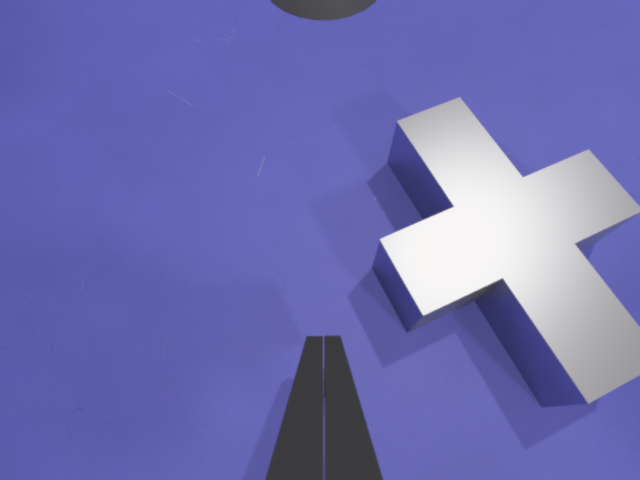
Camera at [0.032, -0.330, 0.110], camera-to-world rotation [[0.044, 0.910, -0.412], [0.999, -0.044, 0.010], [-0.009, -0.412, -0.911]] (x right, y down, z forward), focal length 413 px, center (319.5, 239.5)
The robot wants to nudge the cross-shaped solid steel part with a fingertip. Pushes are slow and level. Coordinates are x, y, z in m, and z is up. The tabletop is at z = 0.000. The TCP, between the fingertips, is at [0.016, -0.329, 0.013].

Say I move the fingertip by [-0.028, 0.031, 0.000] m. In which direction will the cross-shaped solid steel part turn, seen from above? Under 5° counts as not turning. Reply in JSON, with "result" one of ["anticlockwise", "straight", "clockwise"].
{"result": "clockwise"}
